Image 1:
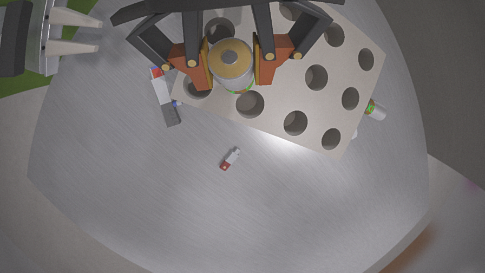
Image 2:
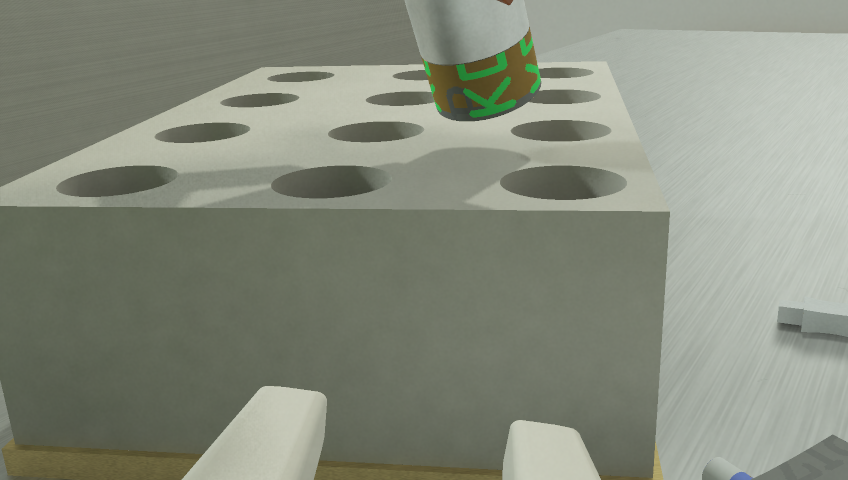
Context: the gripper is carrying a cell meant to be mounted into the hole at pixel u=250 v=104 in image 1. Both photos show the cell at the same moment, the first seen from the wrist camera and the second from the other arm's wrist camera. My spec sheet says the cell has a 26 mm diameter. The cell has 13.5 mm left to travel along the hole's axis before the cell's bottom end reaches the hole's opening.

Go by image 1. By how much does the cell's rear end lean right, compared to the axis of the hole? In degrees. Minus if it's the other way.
-11

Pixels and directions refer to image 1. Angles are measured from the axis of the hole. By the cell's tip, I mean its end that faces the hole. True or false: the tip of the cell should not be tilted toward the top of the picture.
False

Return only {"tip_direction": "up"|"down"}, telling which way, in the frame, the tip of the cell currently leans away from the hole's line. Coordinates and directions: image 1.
{"tip_direction": "down"}

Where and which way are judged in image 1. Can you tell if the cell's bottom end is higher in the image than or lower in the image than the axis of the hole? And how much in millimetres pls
24 mm higher

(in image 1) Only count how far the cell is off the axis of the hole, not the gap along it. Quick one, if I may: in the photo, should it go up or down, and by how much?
Down, 24 mm
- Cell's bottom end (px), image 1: (237,78)
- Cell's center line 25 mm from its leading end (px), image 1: (234,70)
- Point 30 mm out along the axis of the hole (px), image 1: (257,112)
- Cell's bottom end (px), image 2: (488,94)
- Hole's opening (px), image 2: (560,130)
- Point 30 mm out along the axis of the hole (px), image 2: (562,14)
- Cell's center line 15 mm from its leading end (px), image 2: (474,37)
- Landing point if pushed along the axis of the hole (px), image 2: (489,149)
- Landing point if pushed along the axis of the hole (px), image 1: (236,77)
